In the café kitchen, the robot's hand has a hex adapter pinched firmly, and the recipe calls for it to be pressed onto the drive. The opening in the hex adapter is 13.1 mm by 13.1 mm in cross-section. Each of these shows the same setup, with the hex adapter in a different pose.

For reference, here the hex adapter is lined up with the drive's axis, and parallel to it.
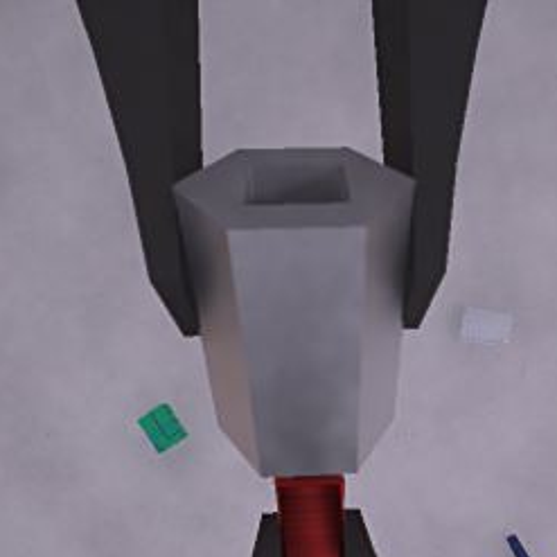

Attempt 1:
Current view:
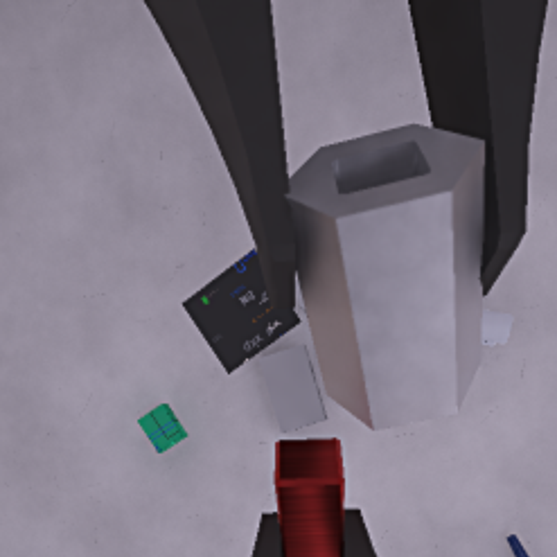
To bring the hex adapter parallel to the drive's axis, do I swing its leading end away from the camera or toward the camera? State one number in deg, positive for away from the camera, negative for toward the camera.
-3

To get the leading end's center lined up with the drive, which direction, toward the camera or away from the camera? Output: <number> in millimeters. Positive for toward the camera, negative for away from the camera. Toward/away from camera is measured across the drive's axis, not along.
17

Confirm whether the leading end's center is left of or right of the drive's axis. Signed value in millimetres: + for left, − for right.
-17

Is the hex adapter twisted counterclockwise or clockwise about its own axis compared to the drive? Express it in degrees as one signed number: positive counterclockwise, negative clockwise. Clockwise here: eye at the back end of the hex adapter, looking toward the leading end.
2
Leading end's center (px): [403, 379]
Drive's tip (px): [308, 457]

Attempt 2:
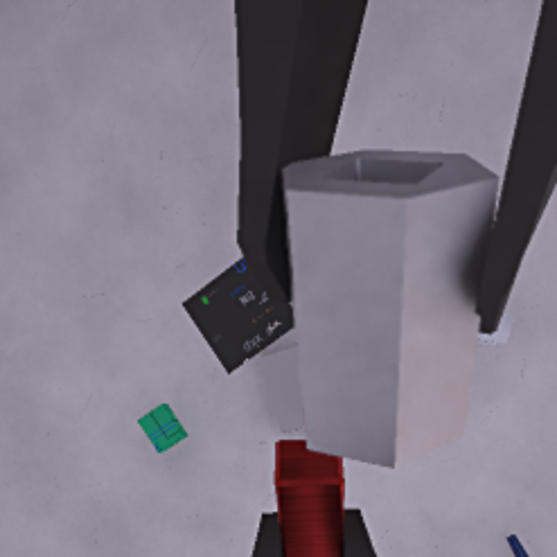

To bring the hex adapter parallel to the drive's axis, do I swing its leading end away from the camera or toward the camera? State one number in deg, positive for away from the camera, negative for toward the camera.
7

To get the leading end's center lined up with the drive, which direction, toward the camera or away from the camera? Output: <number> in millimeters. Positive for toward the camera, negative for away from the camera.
2

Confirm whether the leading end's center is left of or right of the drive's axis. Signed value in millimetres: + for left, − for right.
-13

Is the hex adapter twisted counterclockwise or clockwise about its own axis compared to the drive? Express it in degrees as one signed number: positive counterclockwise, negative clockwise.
-27
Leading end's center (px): [378, 419]
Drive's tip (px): [308, 457]

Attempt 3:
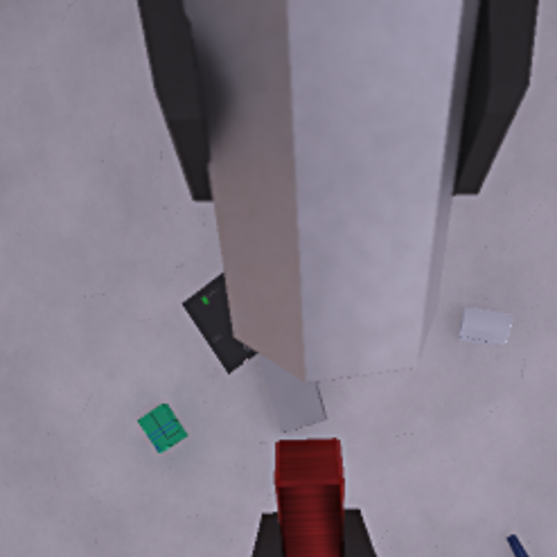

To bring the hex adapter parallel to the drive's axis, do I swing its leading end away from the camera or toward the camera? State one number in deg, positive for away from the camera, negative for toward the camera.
0

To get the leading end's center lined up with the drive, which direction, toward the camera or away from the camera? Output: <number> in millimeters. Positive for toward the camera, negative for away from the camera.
-2

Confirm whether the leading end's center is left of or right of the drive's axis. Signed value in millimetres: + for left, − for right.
-5

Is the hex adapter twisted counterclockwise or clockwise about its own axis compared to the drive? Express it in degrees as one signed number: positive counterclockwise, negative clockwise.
10
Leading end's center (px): [338, 325]
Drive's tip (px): [308, 457]

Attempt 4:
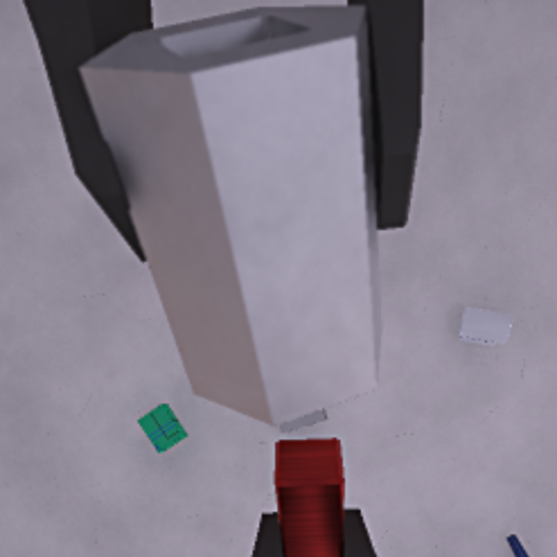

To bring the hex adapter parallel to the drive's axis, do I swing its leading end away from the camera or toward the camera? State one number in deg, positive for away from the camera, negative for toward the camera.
1

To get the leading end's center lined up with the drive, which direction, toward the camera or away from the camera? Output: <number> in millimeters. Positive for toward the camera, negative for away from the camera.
-4

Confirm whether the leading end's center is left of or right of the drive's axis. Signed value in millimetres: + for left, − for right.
2

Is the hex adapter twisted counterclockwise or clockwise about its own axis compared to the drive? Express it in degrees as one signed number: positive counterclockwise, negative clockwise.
20
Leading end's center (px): [291, 362]
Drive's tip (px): [308, 457]
